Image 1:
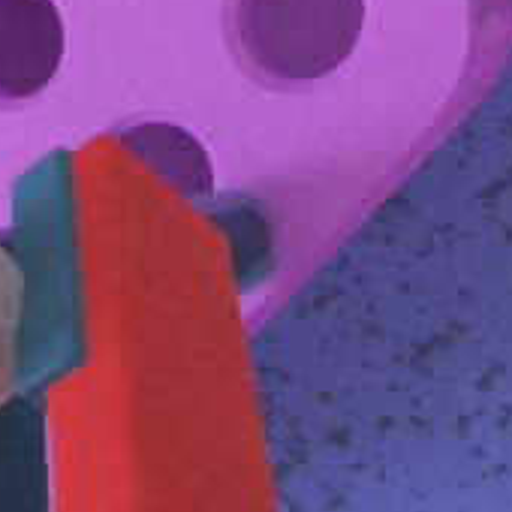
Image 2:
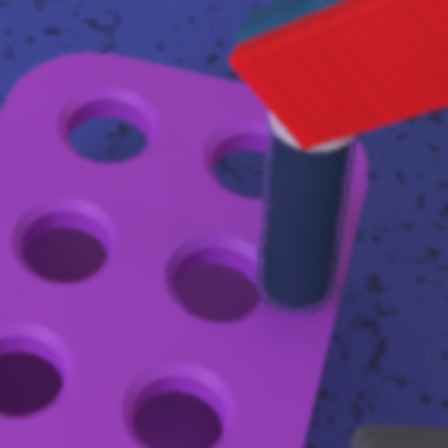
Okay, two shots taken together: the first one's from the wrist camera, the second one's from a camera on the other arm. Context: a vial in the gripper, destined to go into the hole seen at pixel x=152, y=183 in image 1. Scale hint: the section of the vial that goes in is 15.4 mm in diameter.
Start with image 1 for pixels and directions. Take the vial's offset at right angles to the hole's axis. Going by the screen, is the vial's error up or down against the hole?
The error is down on the screen.
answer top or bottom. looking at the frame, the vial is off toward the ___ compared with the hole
bottom
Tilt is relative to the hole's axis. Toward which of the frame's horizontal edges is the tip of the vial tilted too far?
Toward the bottom edge
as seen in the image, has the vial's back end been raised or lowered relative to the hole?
it's been raised.
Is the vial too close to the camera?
Yes.
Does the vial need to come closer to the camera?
No.
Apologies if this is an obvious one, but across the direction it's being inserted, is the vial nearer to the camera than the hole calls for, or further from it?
nearer
